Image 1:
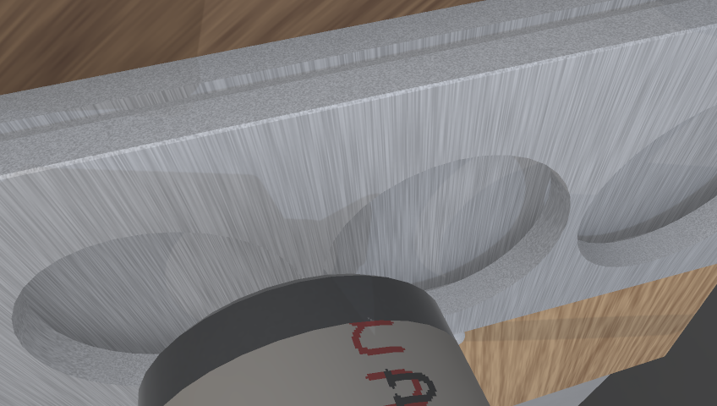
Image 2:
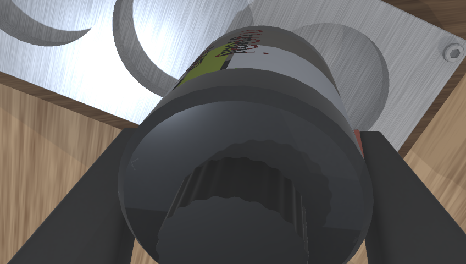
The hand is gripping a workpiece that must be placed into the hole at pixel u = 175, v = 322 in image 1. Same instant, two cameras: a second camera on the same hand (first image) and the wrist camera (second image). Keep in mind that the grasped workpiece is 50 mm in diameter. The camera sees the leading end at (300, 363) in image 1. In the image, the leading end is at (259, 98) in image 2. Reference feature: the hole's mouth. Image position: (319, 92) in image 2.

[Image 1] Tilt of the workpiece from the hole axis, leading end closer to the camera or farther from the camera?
farther
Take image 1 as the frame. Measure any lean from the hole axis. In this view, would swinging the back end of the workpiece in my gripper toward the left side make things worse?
No
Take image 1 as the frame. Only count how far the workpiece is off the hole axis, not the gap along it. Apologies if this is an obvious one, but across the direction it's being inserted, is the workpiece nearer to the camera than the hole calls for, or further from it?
nearer
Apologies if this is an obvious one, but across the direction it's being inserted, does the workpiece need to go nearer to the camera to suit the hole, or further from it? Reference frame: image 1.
further
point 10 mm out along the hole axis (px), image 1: (174, 370)
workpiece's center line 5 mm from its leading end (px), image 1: (307, 391)
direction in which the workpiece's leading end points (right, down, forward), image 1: [-0.31, -0.68, 0.67]
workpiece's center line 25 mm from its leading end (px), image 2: (254, 129)
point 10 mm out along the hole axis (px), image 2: (323, 102)
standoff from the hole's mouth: 17.8 mm
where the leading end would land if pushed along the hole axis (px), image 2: (259, 82)
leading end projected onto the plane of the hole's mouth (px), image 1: (285, 277)
